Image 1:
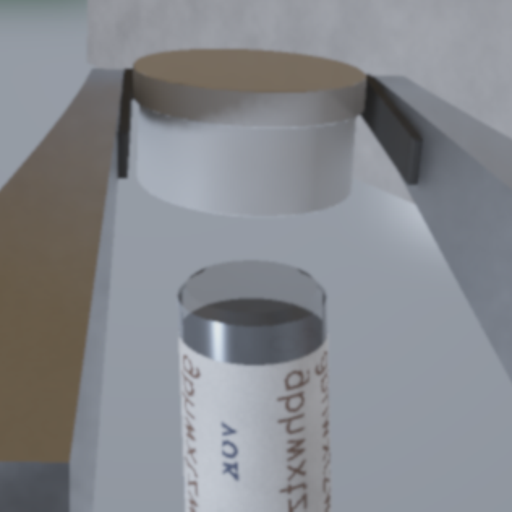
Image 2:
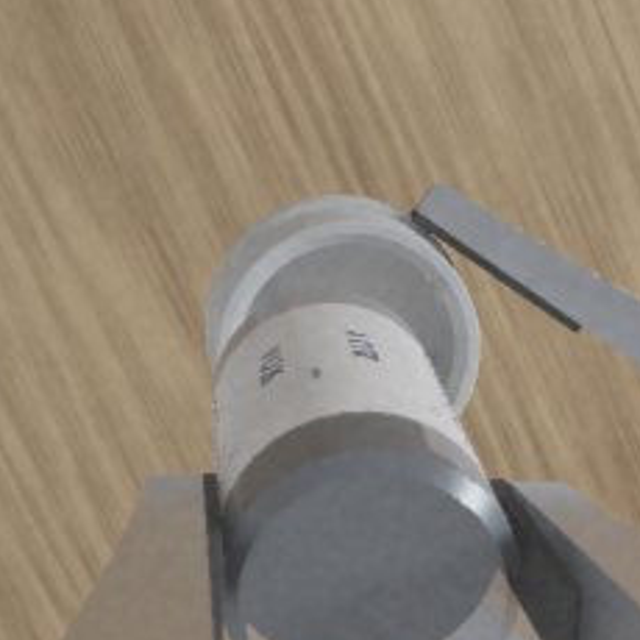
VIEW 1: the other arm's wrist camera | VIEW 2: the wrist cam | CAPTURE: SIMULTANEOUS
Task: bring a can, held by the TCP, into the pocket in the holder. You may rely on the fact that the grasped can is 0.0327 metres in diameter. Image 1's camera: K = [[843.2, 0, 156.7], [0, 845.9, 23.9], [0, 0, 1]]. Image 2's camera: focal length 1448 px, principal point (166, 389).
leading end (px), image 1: (251, 284)
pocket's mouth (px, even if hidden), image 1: (242, 179)
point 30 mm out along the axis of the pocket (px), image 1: (236, 315)
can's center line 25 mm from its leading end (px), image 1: (254, 392)
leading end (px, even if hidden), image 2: (320, 389)
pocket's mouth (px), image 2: (348, 352)
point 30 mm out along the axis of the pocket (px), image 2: (370, 398)
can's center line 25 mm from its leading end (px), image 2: (335, 450)
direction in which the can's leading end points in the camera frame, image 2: [0.02, -0.33, 0.94]
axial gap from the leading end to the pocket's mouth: 25.6 mm
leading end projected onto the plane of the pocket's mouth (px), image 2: (306, 350)
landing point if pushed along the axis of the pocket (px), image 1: (256, 171)
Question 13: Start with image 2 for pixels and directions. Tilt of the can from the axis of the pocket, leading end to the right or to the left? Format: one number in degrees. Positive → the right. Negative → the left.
0
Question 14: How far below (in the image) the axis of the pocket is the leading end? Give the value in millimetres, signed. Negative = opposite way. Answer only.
-0.3
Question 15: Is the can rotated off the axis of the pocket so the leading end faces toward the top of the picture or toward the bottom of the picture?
up
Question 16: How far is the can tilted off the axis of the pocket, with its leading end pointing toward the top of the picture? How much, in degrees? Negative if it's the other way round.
5
